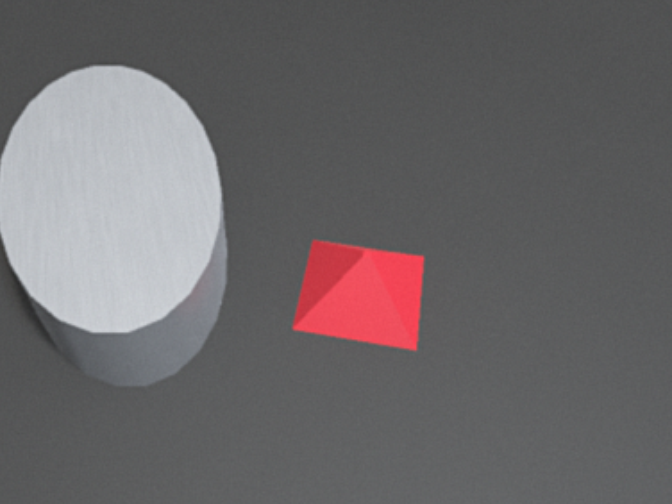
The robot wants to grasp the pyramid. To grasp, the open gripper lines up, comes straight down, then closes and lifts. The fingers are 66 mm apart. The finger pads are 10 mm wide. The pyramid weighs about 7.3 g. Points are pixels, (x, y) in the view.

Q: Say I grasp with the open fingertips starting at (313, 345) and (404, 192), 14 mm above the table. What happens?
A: It slips out of the fingers as they lift.
